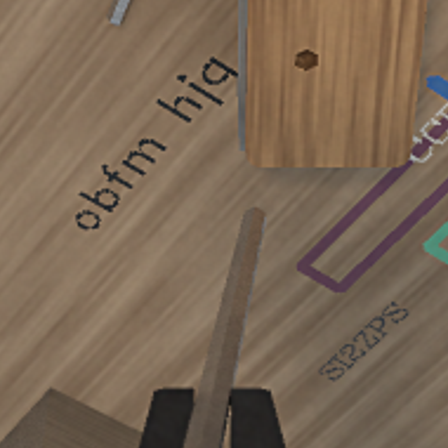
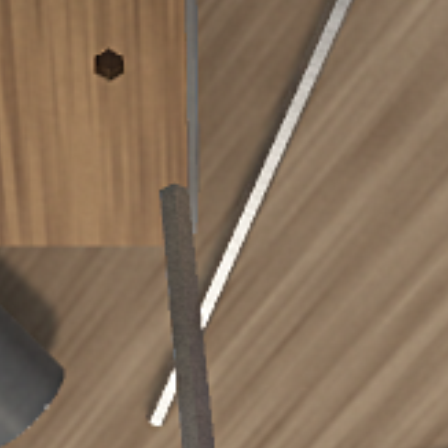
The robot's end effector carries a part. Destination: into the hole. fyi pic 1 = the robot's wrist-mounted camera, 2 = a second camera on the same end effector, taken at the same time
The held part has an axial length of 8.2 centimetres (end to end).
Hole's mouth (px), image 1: (306, 60)
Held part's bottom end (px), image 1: (254, 217)
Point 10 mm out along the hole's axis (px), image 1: (309, 92)
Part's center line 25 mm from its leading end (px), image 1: (243, 269)
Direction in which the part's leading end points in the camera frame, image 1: [0.09, -0.23, 0.97]
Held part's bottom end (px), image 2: (174, 193)
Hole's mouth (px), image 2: (109, 65)
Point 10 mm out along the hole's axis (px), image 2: (103, 91)
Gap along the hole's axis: 42.8 mm
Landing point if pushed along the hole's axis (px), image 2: (184, 63)
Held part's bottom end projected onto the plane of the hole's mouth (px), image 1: (248, 62)
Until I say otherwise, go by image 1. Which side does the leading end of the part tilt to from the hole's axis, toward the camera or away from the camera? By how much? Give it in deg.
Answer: 23 degrees away
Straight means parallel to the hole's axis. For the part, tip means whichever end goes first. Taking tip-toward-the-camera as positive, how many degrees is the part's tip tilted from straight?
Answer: -23 degrees
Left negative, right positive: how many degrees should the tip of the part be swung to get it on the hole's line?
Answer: -3°
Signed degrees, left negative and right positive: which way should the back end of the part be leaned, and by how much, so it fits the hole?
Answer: +3°
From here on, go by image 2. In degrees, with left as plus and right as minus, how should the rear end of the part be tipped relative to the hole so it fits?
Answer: +9°
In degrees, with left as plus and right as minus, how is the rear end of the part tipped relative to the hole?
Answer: -9°
